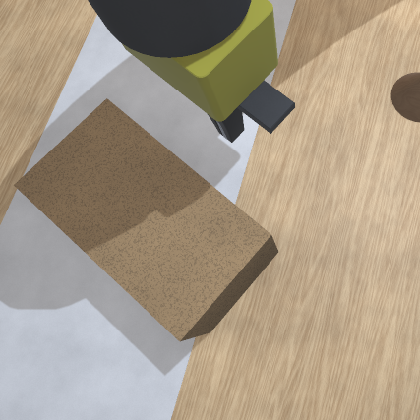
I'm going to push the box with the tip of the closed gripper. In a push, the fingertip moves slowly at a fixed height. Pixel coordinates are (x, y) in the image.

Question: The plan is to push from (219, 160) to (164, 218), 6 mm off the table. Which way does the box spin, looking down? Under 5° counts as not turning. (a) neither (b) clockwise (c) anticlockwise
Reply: c
